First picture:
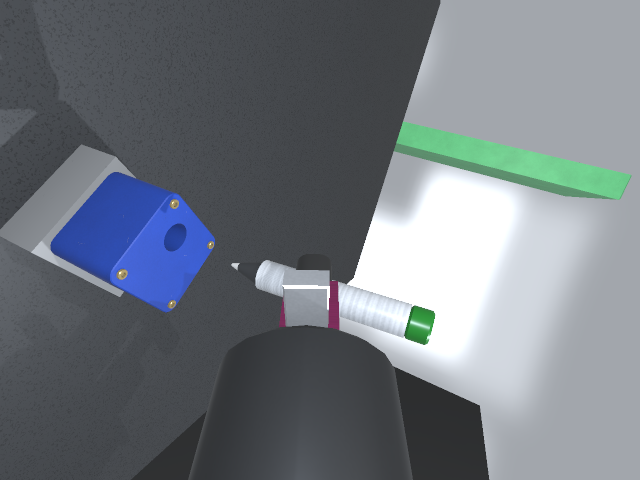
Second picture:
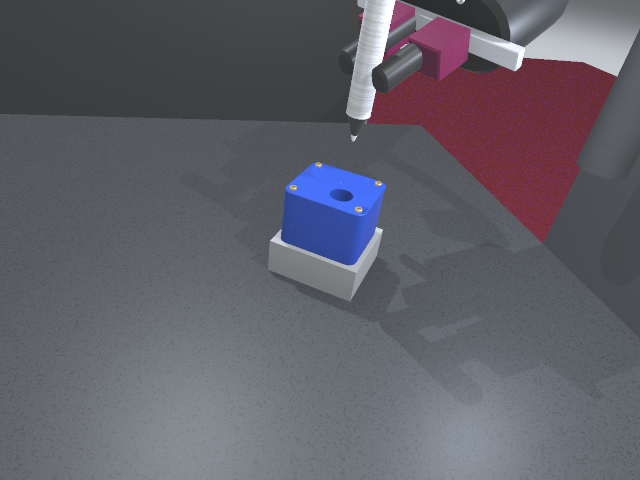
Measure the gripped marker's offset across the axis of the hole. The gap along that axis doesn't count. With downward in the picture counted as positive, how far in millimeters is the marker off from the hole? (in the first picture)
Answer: +1.4 mm

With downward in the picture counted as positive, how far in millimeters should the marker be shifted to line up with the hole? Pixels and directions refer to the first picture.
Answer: -1.4 mm

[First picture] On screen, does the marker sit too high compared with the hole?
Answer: No

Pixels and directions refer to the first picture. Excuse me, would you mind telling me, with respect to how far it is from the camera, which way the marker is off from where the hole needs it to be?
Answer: Too near the camera

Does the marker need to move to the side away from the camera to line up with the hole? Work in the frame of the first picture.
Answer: Yes

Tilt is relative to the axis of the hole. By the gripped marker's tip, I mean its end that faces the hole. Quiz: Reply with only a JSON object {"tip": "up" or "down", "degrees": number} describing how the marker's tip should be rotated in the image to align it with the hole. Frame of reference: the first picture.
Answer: {"tip": "up", "degrees": 5}

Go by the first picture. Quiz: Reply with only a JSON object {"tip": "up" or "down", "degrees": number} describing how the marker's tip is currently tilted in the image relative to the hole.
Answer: {"tip": "down", "degrees": 5}

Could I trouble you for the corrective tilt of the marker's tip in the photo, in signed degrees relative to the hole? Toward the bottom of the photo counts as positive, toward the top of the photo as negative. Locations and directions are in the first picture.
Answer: -5°
